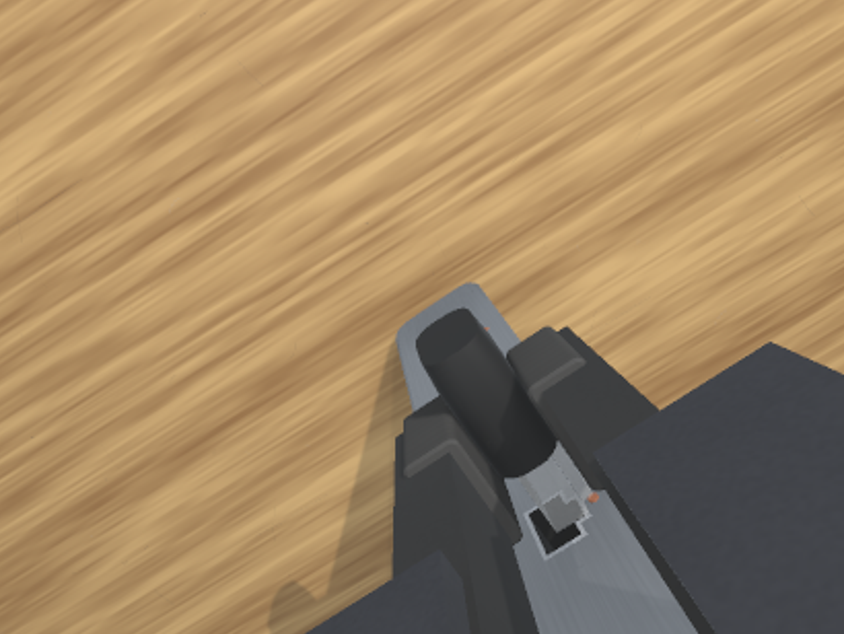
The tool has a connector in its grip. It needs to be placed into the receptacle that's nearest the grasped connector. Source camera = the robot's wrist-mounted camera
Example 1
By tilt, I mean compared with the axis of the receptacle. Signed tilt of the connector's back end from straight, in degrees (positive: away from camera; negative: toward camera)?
-2°

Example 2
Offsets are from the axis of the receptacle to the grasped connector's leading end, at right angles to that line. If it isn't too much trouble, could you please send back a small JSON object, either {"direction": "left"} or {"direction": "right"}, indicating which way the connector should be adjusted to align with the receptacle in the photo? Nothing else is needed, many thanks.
{"direction": "left"}

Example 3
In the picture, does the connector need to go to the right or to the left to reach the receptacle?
It needs to go to the left.

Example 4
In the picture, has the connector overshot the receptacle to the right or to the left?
It has overshot to the right.
